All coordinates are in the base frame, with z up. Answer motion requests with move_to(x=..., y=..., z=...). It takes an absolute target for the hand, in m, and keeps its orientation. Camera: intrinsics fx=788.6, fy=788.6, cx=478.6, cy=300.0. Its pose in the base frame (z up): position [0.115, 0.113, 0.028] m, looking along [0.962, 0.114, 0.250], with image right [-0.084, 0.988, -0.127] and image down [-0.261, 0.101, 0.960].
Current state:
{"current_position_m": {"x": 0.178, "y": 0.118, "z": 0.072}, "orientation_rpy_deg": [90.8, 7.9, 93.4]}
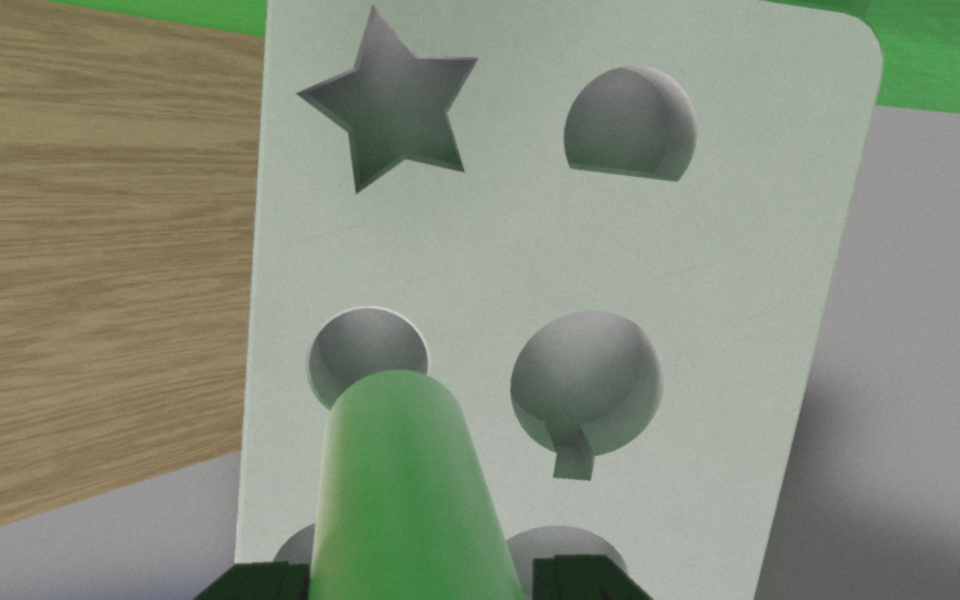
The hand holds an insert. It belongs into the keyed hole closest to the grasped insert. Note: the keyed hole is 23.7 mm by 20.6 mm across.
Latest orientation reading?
[90.8, 7.9, 93.4]

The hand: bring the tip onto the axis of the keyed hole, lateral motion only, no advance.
move_to(x=0.178, y=0.113, z=0.074)
